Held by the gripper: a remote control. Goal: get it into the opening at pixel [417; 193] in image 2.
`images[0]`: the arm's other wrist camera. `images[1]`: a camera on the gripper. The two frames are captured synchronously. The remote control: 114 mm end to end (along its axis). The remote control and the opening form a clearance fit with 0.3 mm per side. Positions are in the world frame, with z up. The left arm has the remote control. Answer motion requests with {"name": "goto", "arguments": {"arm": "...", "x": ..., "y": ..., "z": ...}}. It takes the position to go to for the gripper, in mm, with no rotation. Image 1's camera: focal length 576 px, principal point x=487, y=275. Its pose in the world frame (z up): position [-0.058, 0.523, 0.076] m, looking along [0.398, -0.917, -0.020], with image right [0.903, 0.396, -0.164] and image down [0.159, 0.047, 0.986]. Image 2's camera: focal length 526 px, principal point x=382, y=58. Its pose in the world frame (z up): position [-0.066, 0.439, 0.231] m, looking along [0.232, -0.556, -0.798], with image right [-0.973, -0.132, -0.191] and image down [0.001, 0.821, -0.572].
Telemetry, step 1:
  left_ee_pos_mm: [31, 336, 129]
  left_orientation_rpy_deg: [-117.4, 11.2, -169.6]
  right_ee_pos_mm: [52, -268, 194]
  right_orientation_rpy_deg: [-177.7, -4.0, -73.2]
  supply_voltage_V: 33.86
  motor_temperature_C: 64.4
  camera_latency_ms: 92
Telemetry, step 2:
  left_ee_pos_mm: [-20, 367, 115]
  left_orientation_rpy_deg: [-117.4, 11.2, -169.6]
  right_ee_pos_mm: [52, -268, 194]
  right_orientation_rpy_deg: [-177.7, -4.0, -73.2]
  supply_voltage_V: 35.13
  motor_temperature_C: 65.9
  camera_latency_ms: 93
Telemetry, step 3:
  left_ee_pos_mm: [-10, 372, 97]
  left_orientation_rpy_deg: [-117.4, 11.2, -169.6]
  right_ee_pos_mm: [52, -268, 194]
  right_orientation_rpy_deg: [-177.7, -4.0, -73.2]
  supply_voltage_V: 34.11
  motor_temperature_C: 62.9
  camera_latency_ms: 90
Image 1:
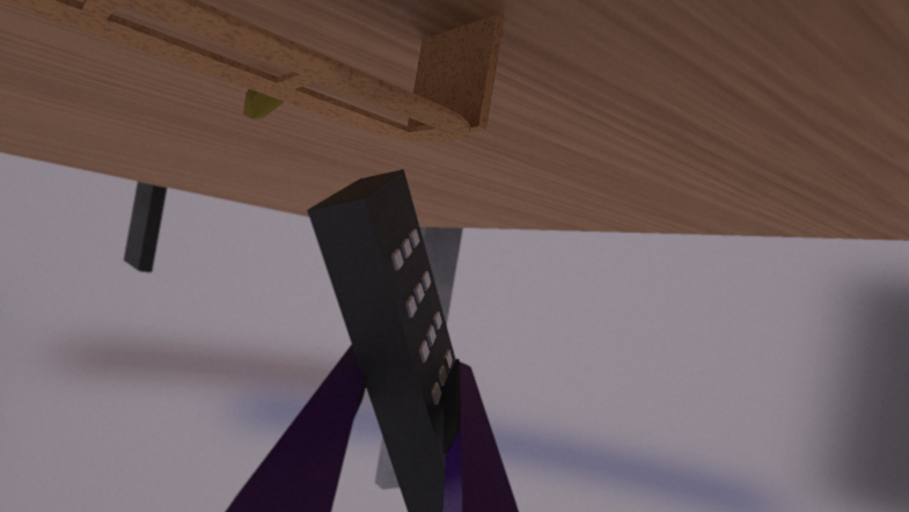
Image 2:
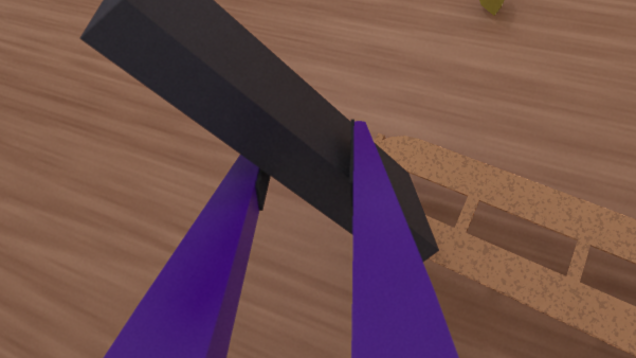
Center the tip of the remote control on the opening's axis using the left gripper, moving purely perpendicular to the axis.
{"name": "goto", "arguments": {"arm": "left", "x": -8, "y": 354, "z": 97}}
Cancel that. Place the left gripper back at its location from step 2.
{"name": "goto", "arguments": {"arm": "left", "x": -20, "y": 367, "z": 115}}
